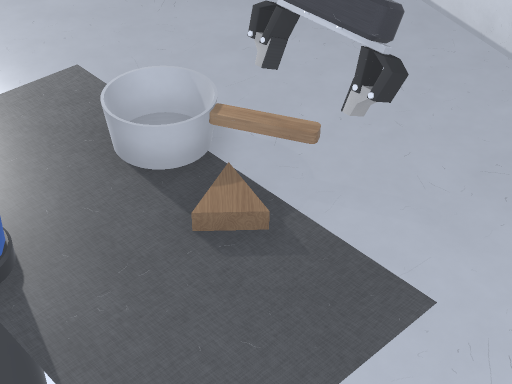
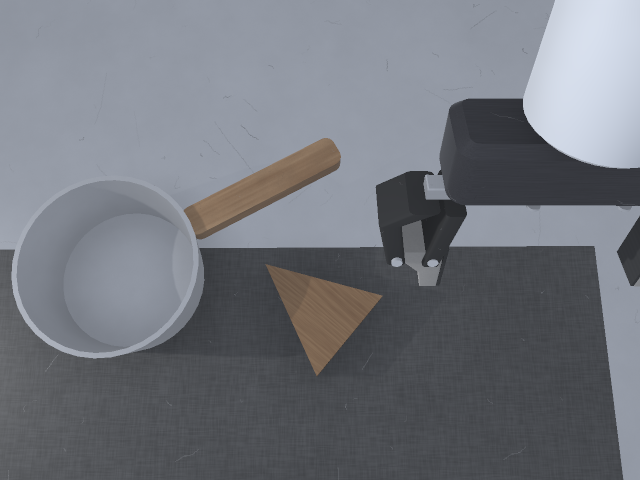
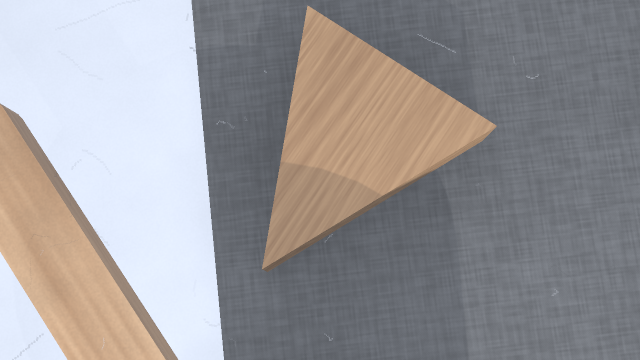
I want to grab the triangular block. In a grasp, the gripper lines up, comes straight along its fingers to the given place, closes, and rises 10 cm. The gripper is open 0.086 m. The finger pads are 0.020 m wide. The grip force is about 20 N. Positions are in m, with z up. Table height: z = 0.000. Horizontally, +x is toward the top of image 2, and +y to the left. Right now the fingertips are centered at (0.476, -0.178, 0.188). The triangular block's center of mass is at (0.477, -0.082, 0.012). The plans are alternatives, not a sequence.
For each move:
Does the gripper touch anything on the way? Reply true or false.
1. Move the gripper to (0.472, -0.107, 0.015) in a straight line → true
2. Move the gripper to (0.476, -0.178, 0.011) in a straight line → true
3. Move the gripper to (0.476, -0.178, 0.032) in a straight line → false
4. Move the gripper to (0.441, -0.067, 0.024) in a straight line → false
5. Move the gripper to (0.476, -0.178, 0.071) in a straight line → false
